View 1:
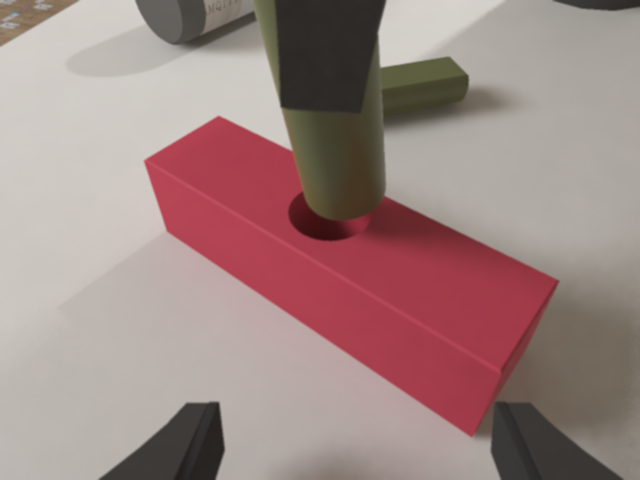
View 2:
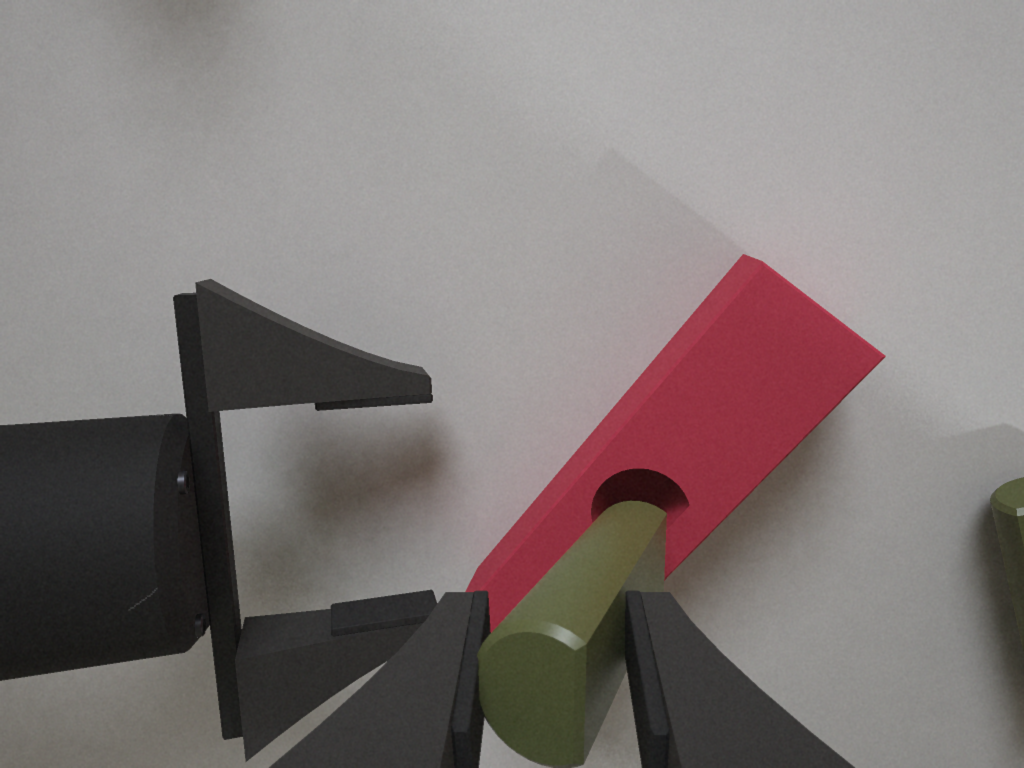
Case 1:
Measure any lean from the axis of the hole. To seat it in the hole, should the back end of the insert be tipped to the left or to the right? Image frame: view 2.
right

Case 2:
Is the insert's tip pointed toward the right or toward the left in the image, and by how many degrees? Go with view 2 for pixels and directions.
Toward the right, 11°

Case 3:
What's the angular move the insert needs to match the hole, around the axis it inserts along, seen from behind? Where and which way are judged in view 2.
38 degrees clockwise

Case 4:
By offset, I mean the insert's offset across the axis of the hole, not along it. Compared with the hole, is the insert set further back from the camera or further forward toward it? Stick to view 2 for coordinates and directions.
Further back

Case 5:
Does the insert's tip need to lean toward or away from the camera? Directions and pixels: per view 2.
It needs to lean toward the camera.
